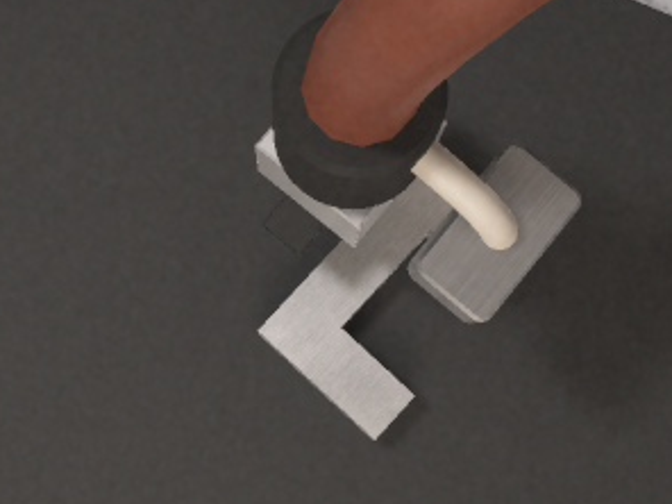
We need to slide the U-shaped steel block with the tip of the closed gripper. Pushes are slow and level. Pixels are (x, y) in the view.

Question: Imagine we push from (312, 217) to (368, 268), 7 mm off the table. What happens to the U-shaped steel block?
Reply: It slides along with almost no turn.
